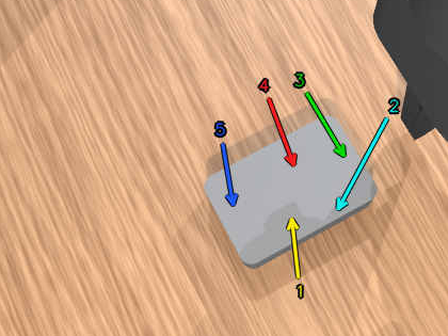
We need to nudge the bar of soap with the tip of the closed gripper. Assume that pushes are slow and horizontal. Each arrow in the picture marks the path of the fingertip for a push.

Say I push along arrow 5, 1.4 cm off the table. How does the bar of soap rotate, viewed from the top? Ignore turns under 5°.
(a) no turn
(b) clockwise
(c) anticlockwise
c
